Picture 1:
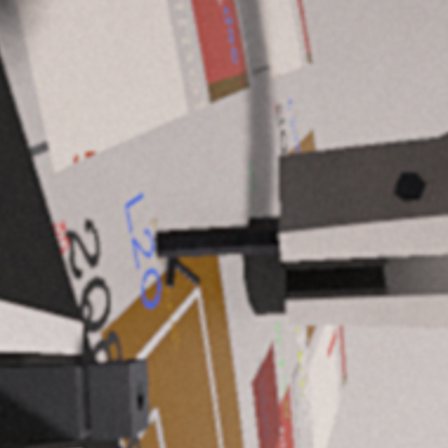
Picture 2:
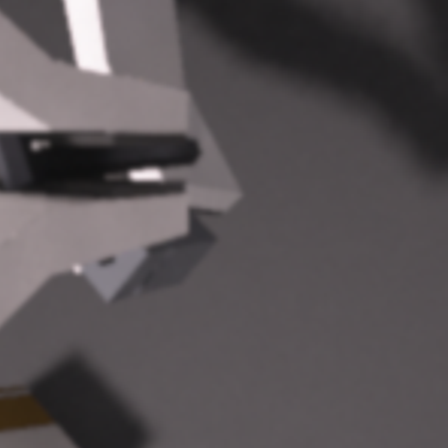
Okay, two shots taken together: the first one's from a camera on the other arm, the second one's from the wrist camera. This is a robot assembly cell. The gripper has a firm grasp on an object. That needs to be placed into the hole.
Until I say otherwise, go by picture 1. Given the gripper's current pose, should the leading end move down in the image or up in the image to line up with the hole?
down

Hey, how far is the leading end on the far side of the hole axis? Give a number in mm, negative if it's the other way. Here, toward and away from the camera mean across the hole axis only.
+2.0

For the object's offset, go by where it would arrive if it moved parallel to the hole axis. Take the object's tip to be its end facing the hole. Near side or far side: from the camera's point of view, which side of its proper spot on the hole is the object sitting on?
Far side

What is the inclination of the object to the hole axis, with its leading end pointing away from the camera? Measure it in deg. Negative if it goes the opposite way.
-2.4

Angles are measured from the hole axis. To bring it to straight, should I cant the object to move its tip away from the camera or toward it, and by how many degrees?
Tip away from the camera, 2.4°
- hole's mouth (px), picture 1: (140, 397)
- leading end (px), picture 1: (155, 244)
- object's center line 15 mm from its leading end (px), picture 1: (250, 239)
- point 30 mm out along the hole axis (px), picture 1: (333, 393)
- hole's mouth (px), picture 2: (104, 251)
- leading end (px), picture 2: (189, 150)
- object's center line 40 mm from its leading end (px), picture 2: (11, 167)
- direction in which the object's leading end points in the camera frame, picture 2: [0.52, -0.03, 0.86]
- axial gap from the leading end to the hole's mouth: 3.2 mm
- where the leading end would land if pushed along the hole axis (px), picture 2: (200, 150)
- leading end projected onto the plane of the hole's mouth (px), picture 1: (136, 245)

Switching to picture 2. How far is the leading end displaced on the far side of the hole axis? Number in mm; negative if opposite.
-19.7

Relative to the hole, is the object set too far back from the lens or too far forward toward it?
Too far forward toward the lens, 19.7 mm.
